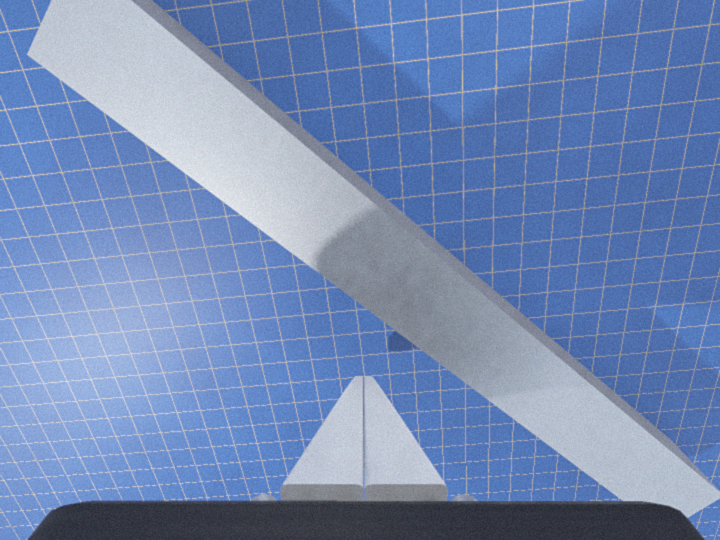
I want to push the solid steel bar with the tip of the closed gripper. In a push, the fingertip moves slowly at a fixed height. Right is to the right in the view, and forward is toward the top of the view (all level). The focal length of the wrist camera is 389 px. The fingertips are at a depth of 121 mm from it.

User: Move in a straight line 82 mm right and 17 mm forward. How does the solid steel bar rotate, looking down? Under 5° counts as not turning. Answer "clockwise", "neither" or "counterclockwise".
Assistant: counterclockwise

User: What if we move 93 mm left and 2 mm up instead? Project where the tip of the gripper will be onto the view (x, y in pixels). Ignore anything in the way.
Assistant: [59, 385]
